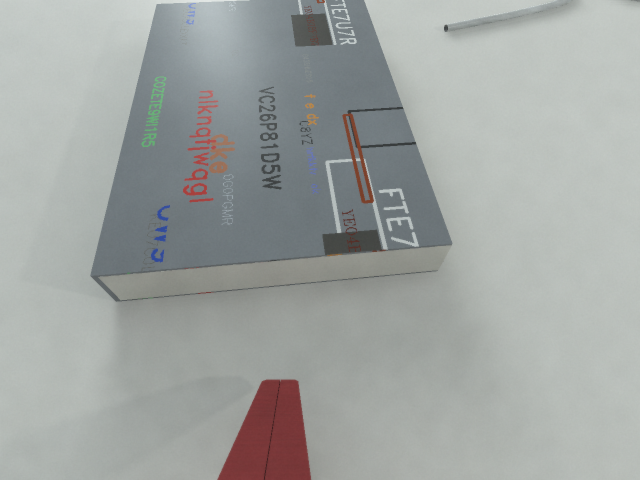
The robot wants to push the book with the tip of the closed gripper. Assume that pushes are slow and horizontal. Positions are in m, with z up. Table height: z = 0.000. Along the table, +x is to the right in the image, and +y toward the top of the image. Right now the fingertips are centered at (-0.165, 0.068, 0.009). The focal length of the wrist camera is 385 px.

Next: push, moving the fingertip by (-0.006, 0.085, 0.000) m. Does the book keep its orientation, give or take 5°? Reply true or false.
true

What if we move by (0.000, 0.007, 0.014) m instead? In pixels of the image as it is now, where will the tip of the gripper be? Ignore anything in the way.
(278, 344)

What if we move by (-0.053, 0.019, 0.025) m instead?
(87, 290)

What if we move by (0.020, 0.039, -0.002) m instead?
(341, 274)
